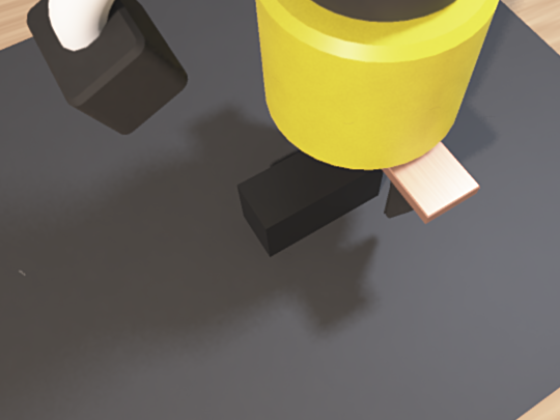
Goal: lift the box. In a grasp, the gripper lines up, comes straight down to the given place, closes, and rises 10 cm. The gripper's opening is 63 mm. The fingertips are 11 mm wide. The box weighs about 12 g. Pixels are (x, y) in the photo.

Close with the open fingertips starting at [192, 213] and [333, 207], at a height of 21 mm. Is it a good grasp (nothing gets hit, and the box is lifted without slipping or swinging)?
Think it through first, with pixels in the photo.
Way in: a finger hits the box at [335, 186].
Answer: No
